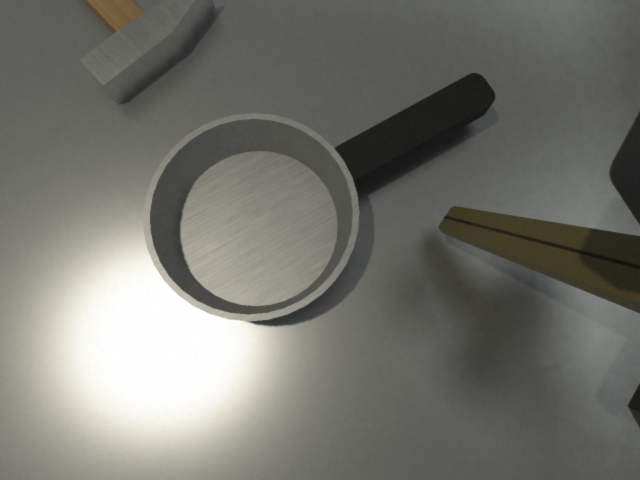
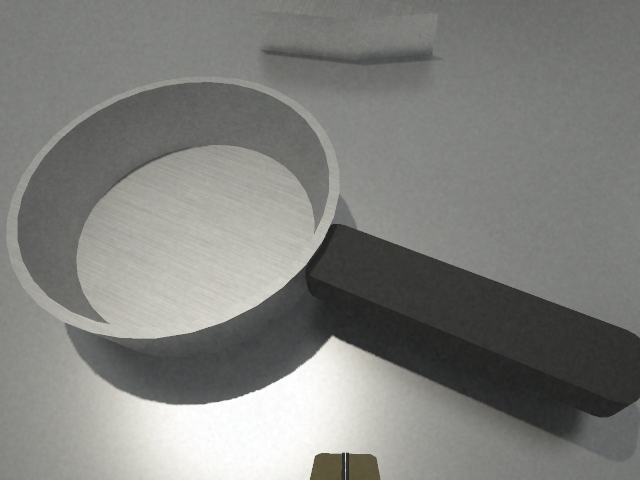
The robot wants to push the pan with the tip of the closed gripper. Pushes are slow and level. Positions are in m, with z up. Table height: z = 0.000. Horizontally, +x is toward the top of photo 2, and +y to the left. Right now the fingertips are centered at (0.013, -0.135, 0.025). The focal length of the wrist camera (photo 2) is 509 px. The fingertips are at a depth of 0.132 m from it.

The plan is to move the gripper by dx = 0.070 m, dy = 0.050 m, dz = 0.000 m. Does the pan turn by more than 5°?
Yes
